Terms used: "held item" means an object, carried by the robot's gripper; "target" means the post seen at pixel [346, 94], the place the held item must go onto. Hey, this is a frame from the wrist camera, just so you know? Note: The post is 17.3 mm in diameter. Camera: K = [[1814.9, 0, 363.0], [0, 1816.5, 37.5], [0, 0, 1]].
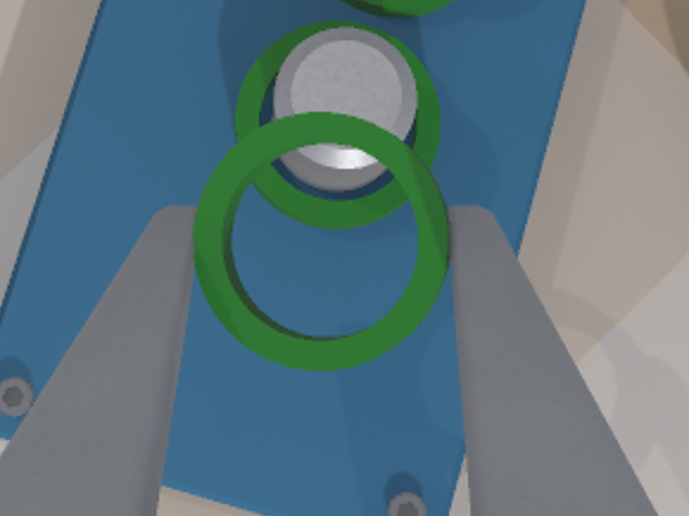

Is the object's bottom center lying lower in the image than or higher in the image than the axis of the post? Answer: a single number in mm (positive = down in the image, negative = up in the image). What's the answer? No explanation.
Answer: 18.9
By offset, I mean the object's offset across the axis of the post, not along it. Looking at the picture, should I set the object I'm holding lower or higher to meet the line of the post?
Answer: higher
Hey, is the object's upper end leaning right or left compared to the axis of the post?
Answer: left
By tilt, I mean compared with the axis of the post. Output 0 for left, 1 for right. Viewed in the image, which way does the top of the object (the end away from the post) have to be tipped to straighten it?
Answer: 1
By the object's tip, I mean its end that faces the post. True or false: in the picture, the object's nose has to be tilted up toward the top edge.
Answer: False
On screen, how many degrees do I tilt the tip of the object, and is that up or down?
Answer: 6°, down
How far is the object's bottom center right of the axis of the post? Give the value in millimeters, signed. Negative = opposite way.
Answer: -3.0
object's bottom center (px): (326, 239)
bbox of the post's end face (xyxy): [291, 40, 401, 149]
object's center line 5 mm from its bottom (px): (320, 240)
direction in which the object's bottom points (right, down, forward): [0.10, 0.10, 0.99]
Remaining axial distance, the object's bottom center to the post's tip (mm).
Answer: Unclear when looking along the axis: probably 6 to 28 mm. A look from the side would settle it.
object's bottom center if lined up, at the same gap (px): (354, 68)
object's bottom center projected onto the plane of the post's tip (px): (320, 253)
